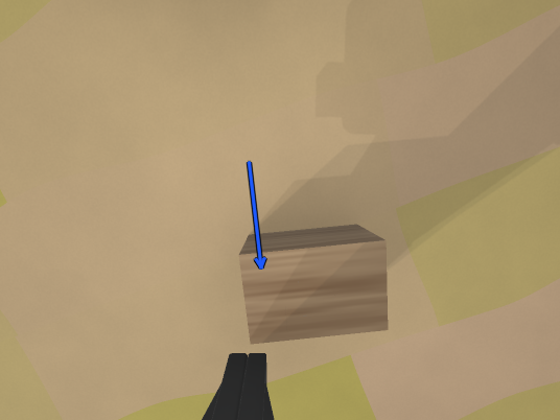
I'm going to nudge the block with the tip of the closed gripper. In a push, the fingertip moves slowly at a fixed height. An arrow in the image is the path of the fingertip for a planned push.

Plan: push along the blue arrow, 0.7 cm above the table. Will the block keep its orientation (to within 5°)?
No.
